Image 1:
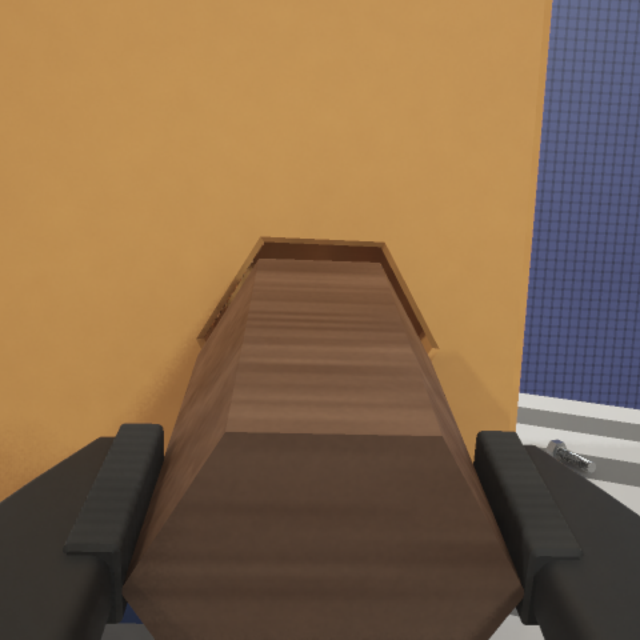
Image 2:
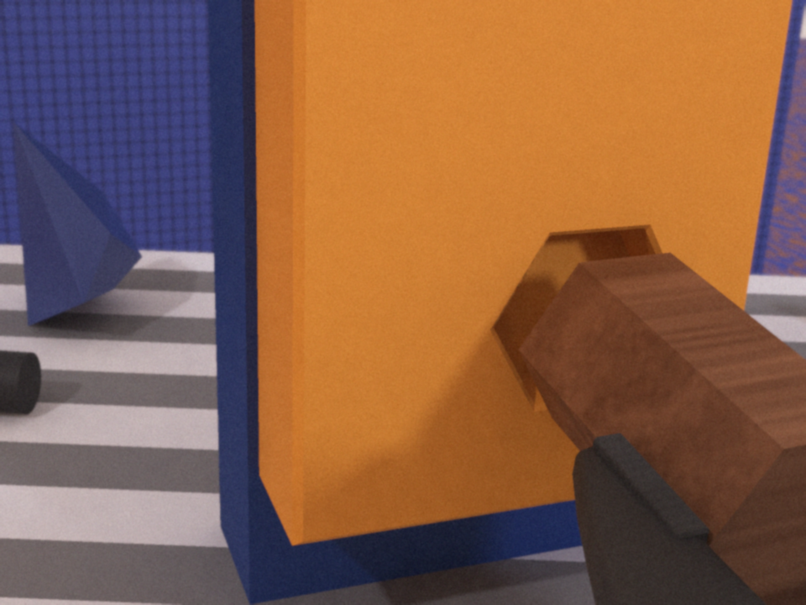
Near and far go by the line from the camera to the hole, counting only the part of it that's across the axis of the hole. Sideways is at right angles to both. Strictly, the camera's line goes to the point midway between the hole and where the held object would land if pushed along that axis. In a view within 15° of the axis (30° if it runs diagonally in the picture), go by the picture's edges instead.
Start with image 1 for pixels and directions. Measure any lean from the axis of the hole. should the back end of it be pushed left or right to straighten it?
left
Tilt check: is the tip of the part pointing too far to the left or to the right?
left
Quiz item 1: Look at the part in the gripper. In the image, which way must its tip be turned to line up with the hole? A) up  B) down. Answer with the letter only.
B
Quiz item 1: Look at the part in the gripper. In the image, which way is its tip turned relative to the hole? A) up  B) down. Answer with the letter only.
A
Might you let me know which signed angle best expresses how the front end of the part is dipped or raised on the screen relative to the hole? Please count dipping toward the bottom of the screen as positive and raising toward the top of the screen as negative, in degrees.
-8°
